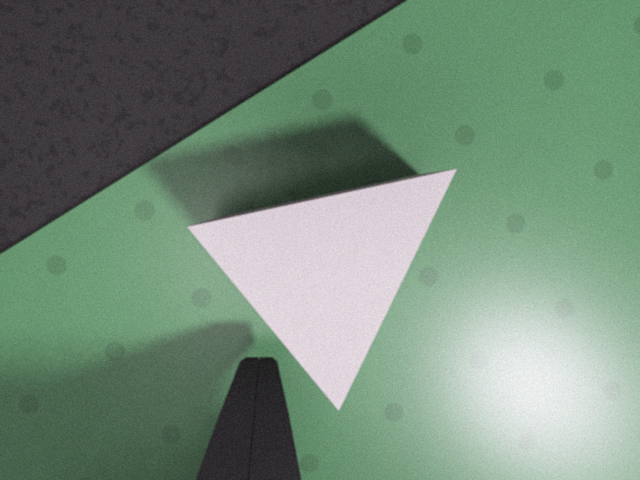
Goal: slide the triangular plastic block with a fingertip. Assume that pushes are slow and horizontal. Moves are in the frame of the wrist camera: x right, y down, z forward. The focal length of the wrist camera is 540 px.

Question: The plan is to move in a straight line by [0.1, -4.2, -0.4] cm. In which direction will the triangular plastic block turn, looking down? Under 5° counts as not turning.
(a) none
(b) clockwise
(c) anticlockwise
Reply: b

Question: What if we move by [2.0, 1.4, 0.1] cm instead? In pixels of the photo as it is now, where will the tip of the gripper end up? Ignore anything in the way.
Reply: [340, 417]
